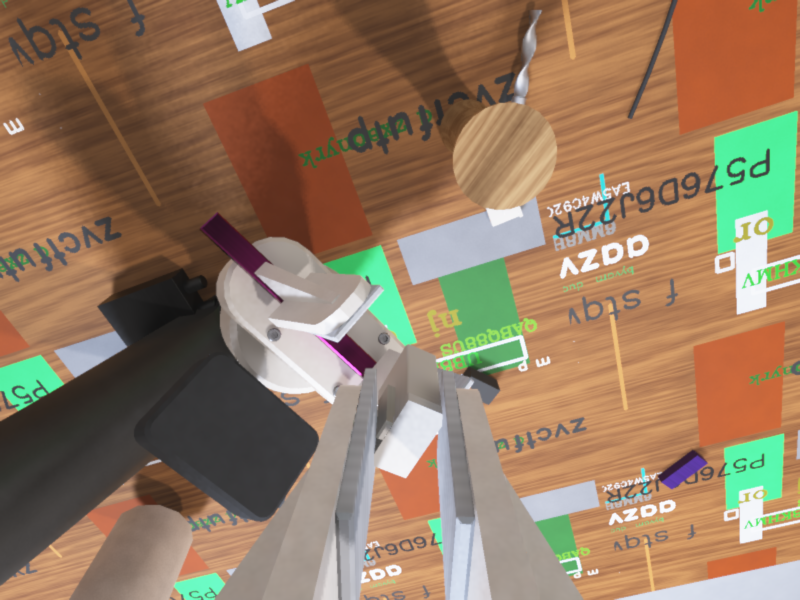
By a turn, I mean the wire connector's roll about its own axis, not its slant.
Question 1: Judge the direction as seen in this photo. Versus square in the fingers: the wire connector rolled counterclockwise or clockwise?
Clockwise

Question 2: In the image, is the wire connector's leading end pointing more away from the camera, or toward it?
Away
